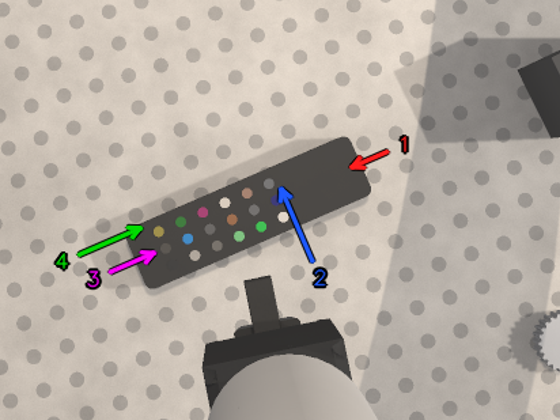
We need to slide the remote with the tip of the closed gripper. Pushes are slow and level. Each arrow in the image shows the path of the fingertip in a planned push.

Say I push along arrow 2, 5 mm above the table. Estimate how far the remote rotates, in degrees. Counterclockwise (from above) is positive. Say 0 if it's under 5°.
23
